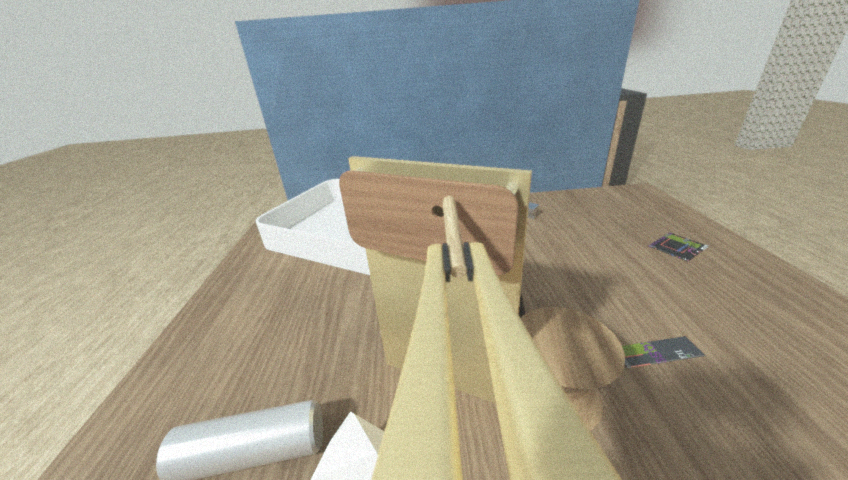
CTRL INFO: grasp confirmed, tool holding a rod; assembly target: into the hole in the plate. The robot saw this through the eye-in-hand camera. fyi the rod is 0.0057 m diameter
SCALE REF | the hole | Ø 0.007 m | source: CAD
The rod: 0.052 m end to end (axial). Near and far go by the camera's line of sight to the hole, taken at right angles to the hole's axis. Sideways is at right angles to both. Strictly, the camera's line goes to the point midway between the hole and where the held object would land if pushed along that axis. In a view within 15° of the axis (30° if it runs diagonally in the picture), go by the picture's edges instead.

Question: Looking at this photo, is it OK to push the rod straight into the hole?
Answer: No. Tilt the rod's back end 20 degrees left and 16 degrees away from the camera, pivoting on its tip. Move the rod 11.3 mm away from the camera. Then push it straight in.
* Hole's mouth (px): (437, 212)
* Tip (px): (448, 201)
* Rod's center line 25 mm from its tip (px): (452, 229)
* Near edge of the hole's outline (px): (441, 207)
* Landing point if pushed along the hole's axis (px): (451, 198)
